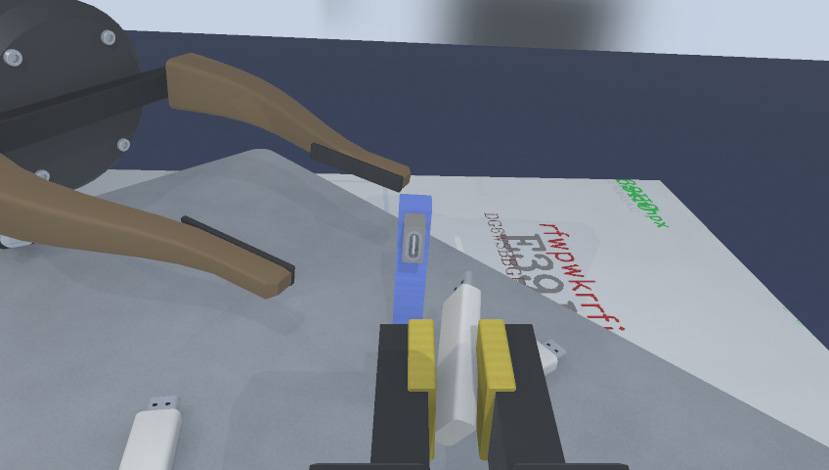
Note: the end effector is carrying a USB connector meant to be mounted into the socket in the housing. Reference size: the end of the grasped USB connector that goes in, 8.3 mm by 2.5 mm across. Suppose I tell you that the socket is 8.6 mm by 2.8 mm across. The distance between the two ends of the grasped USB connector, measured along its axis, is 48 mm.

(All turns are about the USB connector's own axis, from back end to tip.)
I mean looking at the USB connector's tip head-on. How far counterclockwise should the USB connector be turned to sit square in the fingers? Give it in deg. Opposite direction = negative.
-29
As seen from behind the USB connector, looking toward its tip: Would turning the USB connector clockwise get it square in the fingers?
no
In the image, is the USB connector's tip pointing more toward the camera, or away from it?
away
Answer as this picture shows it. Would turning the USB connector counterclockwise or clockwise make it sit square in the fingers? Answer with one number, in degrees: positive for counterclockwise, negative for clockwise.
29
